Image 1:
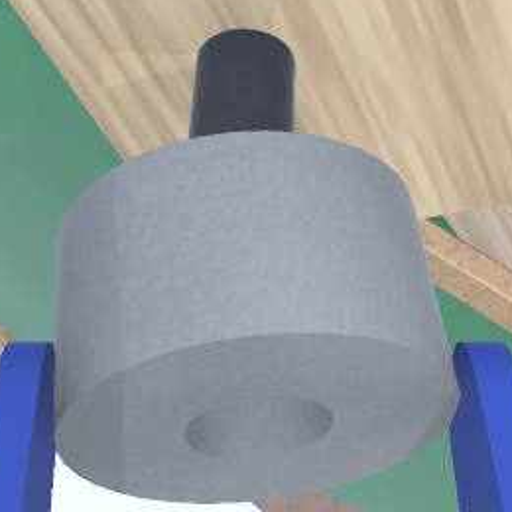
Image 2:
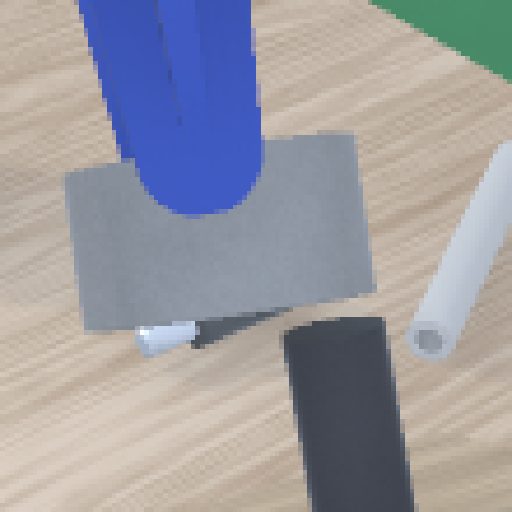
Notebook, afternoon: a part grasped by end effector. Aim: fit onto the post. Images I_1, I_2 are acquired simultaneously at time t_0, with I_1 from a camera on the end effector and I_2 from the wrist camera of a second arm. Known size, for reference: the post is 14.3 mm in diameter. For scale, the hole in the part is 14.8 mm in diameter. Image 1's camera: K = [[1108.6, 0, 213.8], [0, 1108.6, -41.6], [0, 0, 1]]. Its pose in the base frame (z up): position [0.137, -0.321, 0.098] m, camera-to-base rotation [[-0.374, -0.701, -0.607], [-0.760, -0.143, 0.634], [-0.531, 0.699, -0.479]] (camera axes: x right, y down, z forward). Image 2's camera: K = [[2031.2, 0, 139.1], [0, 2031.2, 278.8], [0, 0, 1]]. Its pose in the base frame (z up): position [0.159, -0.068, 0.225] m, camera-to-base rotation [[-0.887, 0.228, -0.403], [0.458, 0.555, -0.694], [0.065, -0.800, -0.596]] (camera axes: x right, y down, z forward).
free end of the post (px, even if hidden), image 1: (233, 265)
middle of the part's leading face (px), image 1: (236, 235)
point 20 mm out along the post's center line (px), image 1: (223, 425)
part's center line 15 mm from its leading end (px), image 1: (251, 365)
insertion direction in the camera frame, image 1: [0.07, -0.67, 0.74]
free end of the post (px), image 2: (332, 328)
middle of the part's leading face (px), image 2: (230, 313)
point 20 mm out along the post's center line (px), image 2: (308, 183)
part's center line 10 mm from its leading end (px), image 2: (219, 239)
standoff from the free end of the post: 4.6 mm
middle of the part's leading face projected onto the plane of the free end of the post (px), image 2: (235, 346)
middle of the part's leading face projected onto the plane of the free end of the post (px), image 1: (238, 201)
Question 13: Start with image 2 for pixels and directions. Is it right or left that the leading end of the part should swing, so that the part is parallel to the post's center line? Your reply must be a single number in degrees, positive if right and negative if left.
2
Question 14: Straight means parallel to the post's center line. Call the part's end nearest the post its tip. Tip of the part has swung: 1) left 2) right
1
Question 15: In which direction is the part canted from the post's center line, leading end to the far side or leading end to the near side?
near side
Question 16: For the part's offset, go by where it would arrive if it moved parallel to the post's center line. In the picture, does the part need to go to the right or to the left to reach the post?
It needs to go to the right.
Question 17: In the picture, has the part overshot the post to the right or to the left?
It has overshot to the left.
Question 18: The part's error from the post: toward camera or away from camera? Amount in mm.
Toward camera, 0.9 mm.
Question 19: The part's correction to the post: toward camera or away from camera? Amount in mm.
Away from camera, 0.9 mm.
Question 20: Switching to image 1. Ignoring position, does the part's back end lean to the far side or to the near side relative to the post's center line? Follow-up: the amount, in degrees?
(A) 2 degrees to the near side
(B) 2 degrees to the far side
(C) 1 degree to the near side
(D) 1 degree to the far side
B
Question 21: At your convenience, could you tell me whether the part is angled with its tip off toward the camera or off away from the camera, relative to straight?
Toward
